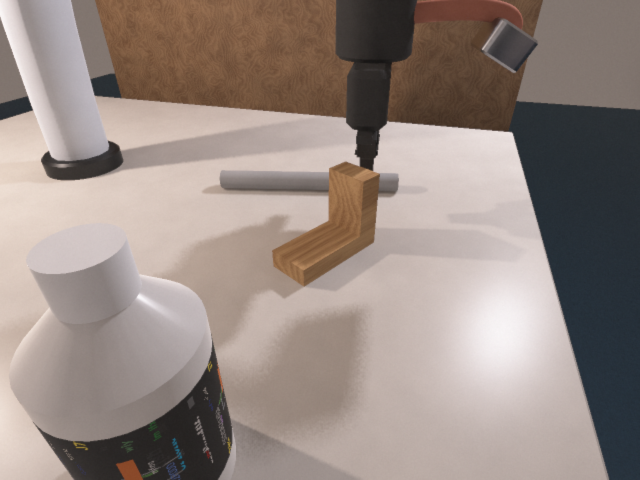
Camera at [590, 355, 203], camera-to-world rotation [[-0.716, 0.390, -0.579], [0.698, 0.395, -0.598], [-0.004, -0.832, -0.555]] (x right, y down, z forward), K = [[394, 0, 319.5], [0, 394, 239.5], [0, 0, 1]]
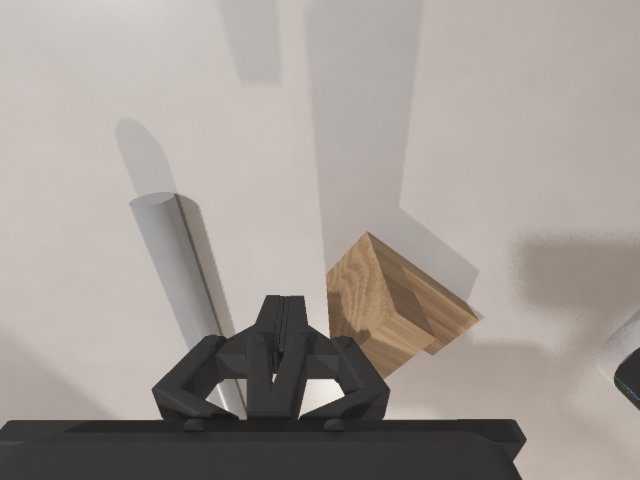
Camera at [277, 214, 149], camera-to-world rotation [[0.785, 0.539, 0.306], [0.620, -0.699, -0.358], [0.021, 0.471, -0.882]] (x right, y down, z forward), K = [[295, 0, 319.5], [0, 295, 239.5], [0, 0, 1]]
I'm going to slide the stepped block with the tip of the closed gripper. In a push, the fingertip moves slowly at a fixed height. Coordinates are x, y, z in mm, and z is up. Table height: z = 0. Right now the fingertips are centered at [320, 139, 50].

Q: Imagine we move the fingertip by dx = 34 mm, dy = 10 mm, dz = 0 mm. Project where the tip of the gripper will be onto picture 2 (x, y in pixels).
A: [359, 328]

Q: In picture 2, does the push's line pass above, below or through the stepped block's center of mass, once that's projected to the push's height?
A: Through it

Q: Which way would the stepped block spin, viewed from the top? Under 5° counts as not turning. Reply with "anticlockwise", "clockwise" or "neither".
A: neither

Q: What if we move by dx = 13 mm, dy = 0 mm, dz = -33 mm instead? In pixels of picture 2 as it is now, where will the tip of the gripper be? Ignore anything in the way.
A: [309, 277]

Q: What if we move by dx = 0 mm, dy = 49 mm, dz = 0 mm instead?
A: [362, 224]

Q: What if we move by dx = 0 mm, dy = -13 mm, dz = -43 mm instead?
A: [278, 269]

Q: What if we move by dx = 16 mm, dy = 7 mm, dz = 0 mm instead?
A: [324, 314]

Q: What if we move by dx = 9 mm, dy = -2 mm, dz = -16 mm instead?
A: [300, 296]

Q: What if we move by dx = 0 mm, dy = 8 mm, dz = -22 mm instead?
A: [299, 265]

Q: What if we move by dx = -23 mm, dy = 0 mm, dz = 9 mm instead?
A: [234, 293]
